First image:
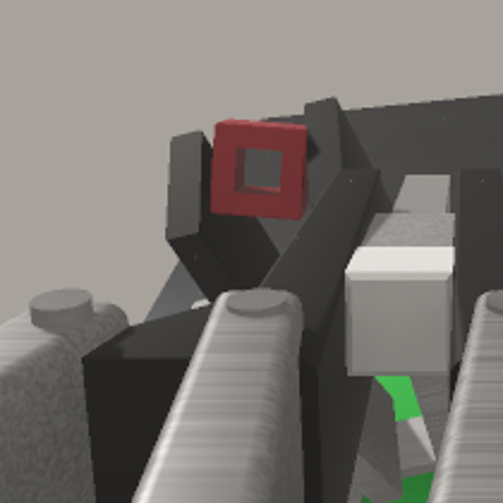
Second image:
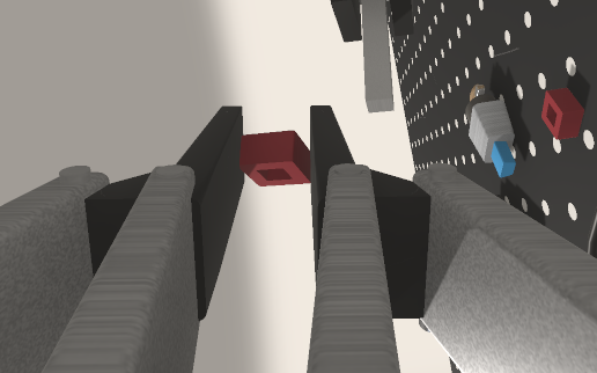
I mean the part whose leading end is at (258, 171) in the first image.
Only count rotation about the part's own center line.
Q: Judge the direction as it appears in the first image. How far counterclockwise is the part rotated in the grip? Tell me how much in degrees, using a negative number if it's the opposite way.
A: -18.8
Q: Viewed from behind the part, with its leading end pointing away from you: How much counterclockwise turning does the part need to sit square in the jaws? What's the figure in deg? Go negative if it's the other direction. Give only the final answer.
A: -18.8
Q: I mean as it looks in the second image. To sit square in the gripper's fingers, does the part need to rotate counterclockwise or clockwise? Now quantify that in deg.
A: Clockwise, 18.8°
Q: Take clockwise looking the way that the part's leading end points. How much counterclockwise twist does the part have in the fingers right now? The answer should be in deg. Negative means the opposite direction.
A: 18.8
